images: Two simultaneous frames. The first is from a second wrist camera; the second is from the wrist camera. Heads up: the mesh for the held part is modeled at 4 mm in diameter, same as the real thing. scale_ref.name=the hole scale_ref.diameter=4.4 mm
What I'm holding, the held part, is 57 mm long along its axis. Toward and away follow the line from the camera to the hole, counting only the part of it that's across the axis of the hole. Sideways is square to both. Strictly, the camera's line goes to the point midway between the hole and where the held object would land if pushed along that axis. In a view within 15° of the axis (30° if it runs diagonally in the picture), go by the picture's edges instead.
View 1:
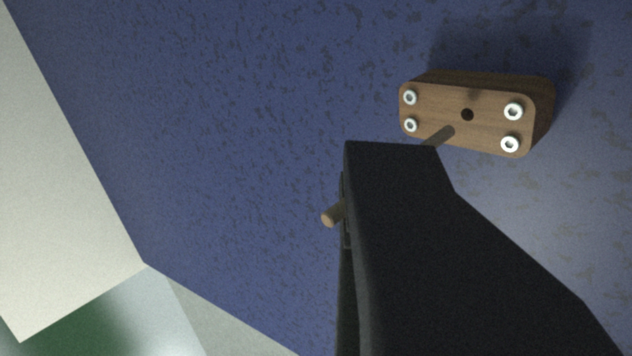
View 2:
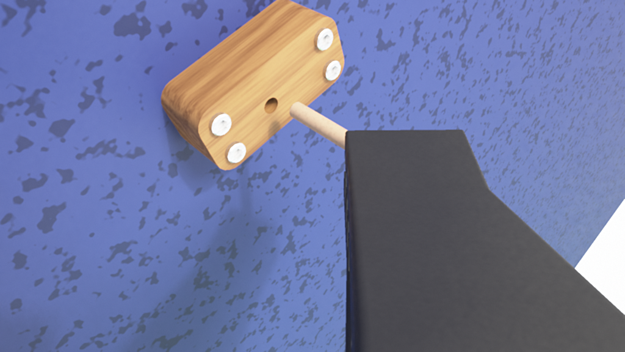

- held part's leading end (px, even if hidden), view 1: (449, 130)
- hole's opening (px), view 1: (467, 114)
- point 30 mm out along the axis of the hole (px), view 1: (415, 151)
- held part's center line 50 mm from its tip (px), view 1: (345, 206)
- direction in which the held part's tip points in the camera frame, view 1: [0.70, -0.43, 0.57]
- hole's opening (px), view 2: (271, 105)
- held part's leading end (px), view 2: (294, 108)
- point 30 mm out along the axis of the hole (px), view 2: (357, 159)
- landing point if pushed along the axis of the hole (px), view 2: (272, 95)
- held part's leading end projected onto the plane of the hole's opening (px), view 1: (462, 120)
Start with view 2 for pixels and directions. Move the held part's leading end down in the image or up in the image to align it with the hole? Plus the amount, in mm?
down, 2 mm
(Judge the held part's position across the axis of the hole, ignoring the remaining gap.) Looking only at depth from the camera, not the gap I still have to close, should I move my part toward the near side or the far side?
Toward the far side.
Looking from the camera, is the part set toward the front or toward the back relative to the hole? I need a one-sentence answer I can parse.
It is set toward the front.
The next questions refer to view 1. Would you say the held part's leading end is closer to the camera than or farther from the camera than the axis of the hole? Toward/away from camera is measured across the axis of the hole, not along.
farther
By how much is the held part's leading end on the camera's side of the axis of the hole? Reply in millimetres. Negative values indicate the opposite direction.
-3
